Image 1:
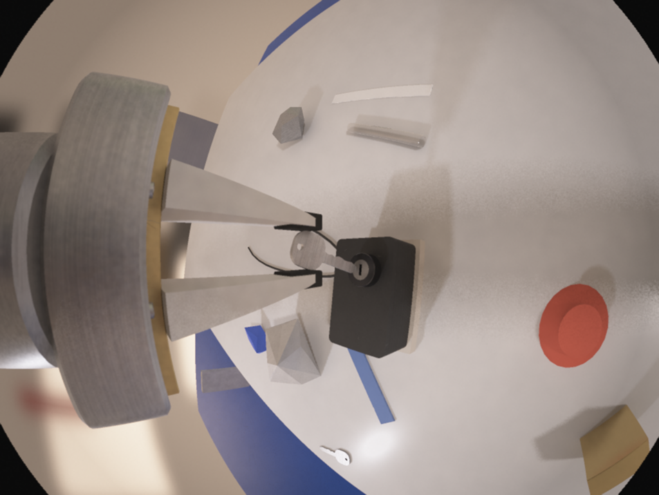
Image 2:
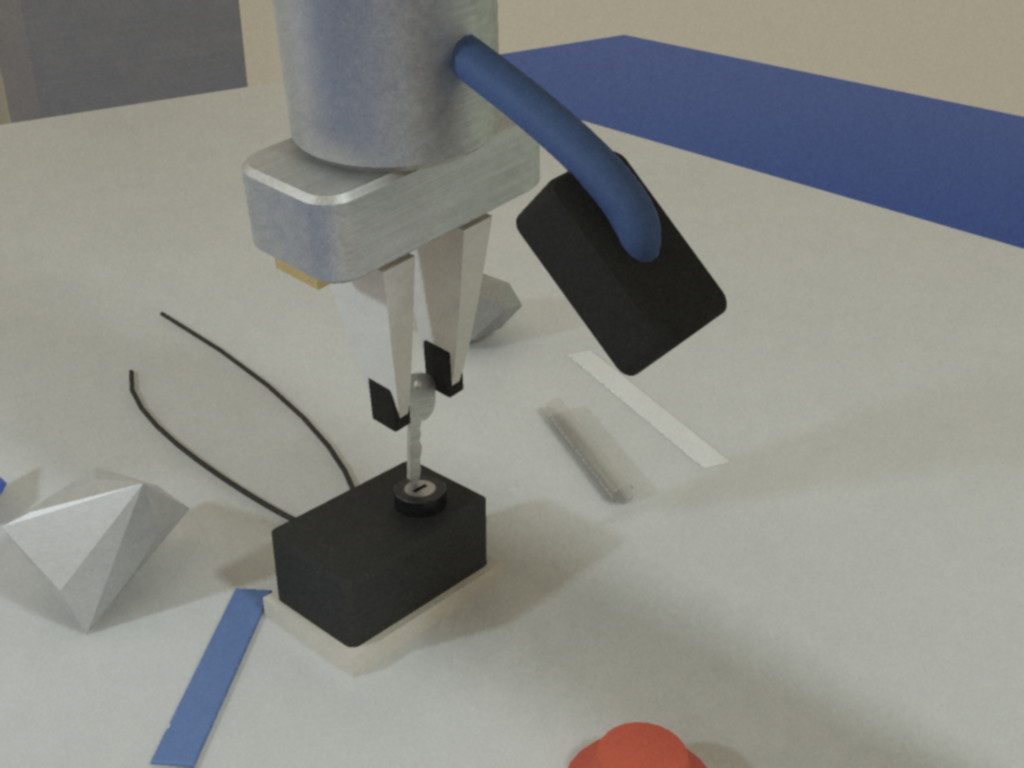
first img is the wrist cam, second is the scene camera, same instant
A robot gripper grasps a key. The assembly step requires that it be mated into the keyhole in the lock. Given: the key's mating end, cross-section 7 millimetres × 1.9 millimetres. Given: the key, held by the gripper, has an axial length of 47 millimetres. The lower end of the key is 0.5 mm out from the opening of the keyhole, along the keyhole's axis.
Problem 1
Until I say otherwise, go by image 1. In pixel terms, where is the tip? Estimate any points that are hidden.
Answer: [355, 268]
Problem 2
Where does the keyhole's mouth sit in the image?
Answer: [360, 269]
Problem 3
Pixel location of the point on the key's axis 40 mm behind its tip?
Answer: [303, 248]
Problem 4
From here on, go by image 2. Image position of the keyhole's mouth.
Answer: [420, 488]
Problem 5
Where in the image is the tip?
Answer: [414, 483]
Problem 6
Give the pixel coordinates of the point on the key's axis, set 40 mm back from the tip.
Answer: [415, 390]
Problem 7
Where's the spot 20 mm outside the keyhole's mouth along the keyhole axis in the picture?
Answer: [418, 446]
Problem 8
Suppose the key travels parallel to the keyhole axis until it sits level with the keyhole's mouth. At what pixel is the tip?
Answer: [414, 484]
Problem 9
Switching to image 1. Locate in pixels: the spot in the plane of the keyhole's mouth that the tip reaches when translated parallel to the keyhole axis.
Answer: [355, 268]
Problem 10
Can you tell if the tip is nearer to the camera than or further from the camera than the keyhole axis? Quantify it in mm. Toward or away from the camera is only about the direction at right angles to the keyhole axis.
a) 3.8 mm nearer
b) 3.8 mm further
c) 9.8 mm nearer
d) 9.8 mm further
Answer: b
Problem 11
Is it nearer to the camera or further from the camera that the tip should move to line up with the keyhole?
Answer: Nearer
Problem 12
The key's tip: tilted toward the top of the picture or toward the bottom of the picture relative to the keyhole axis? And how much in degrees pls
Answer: Down, 11°
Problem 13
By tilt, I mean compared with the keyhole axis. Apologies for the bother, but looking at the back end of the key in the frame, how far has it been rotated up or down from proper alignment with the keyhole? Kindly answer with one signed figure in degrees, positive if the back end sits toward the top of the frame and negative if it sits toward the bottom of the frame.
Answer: +11°
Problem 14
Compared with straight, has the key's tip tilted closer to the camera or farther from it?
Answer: Closer to the camera.
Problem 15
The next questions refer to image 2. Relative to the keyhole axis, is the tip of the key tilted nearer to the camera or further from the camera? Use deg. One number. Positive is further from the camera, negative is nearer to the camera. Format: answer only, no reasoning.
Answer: -14
